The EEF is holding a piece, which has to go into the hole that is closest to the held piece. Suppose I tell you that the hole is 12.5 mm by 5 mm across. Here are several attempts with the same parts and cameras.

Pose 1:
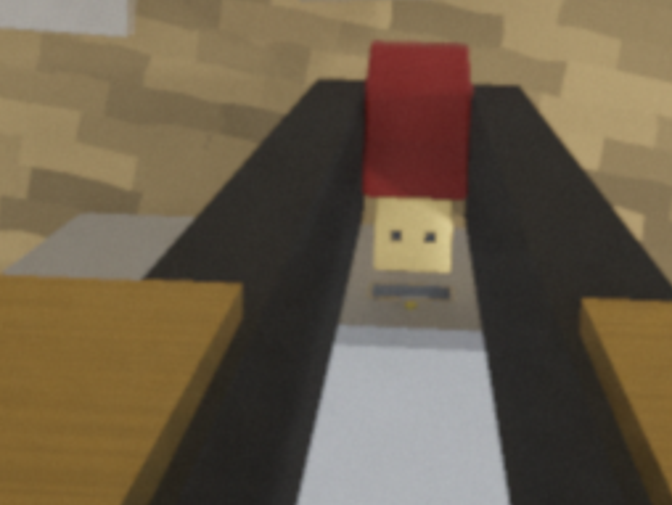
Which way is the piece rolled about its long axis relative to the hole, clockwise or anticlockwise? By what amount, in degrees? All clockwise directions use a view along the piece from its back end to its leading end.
0°
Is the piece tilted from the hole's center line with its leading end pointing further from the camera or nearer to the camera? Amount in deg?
0°
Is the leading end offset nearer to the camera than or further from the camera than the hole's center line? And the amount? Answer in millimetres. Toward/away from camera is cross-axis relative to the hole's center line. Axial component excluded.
0.0 mm
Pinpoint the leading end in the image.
(412, 266)
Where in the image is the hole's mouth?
(411, 291)
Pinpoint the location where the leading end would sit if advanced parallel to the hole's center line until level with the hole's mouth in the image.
(411, 291)
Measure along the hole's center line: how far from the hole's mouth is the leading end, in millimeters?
4.2 mm

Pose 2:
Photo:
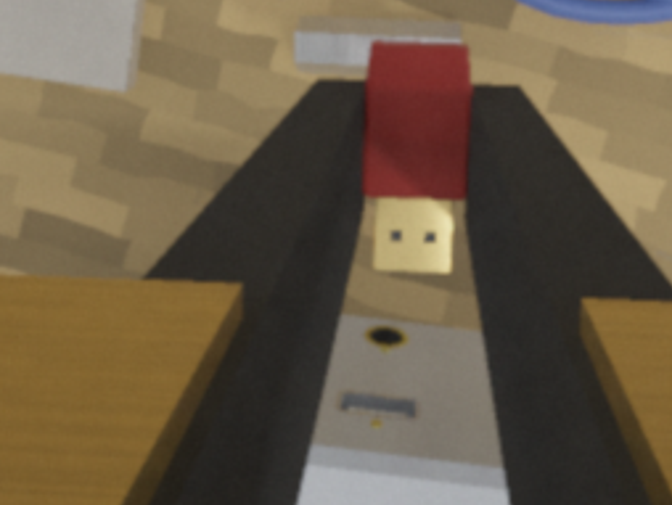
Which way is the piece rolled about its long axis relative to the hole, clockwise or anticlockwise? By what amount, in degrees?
1° anticlockwise
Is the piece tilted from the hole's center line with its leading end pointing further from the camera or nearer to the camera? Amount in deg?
0°
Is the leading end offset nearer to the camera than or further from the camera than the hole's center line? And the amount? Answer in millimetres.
3.0 mm nearer
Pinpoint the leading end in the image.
(412, 266)
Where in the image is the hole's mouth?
(378, 405)
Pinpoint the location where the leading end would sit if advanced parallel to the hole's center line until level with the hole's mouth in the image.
(394, 418)
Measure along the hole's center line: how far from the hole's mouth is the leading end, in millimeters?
25.7 mm

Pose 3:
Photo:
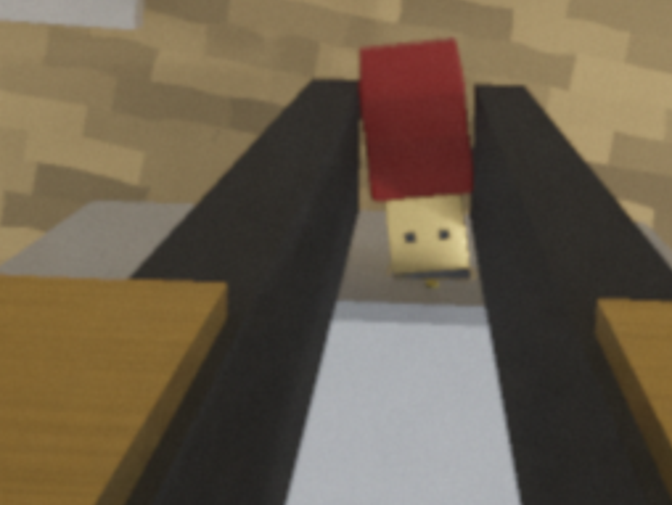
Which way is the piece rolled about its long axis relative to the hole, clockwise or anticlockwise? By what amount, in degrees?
0°
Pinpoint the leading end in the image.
(430, 266)
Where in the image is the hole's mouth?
(431, 272)
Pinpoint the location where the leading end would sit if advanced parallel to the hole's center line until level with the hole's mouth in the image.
(430, 272)
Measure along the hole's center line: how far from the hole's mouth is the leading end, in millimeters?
0.9 mm

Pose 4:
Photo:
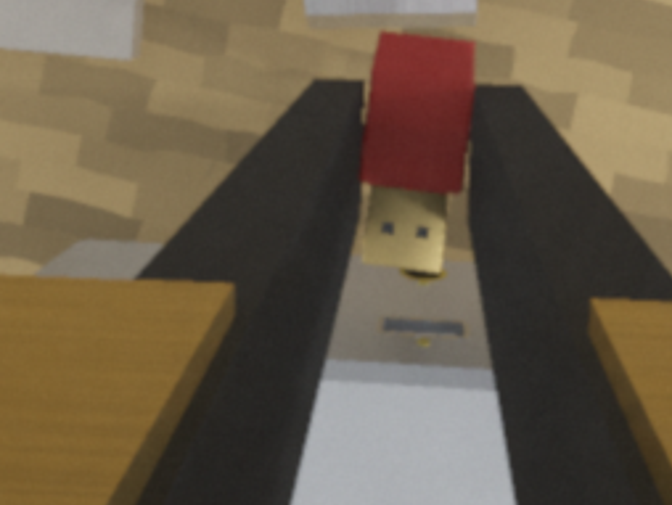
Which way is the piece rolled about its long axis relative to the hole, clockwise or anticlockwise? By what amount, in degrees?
0°
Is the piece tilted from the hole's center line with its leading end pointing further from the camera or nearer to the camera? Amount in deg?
9° nearer
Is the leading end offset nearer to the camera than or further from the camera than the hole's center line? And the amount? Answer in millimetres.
0.7 mm further
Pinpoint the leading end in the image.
(401, 265)
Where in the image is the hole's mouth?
(423, 327)
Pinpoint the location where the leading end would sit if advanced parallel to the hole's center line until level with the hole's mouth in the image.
(397, 323)
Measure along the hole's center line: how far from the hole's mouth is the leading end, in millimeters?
9.1 mm
